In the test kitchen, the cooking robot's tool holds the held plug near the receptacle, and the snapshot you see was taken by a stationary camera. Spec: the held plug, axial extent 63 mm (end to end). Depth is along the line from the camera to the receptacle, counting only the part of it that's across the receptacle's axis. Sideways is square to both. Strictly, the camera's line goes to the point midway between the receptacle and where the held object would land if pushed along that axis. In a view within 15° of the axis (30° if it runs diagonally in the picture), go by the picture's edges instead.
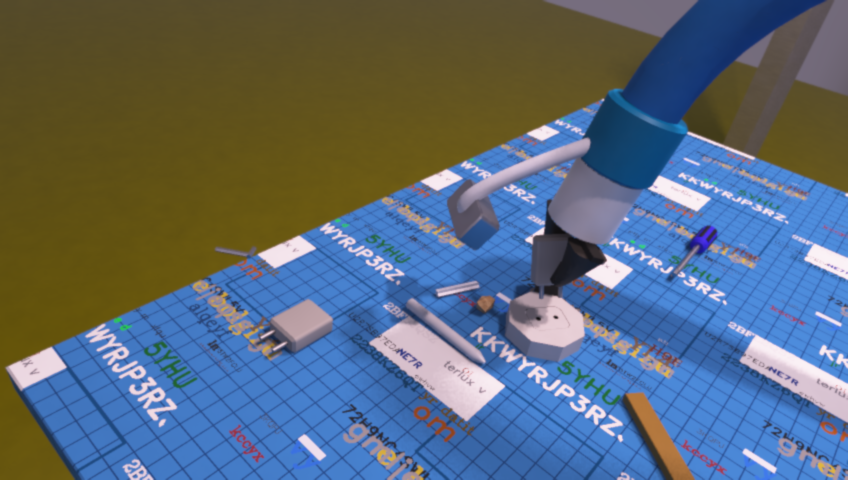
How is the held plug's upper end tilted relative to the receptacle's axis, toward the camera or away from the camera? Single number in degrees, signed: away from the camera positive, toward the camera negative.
17

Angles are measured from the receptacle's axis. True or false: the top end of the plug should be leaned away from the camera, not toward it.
False

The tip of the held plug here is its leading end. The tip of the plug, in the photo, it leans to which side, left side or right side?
right

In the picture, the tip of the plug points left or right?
right

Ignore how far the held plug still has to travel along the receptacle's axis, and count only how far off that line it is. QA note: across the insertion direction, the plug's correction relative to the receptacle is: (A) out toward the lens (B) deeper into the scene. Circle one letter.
A

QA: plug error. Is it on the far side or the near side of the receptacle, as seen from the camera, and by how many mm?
Far side, 3.1 mm

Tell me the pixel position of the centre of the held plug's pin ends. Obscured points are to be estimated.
(550, 298)

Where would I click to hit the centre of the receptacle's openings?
(547, 318)

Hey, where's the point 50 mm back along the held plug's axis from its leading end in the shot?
(553, 248)

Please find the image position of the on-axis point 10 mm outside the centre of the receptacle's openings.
(549, 310)

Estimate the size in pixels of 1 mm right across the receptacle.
1.0

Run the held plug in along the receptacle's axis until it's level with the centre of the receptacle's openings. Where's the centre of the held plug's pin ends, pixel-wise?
(545, 315)

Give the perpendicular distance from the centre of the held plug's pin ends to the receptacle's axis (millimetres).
4.2 mm
